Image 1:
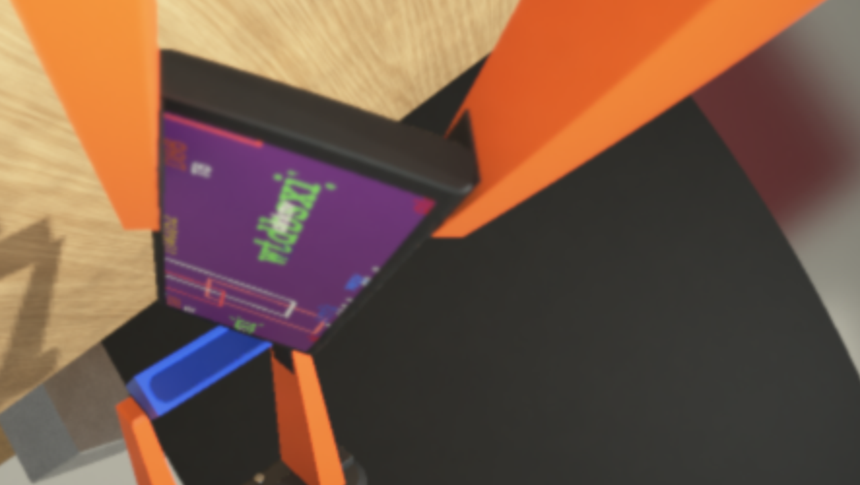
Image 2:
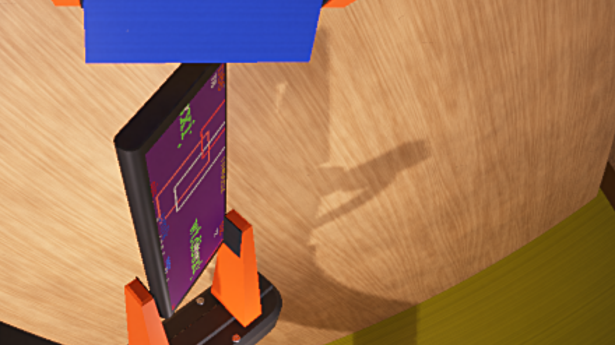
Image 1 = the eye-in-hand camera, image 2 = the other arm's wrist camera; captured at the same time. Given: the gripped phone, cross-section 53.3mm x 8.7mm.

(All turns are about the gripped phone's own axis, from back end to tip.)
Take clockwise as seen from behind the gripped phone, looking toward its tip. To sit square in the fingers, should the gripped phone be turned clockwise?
No

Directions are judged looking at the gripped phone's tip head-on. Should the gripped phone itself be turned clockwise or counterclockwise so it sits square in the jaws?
Clockwise

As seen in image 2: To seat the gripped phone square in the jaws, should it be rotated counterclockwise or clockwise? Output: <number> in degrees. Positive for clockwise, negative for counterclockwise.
19

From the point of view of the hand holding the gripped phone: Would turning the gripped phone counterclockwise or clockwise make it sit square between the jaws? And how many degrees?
Counterclockwise, 19 degrees
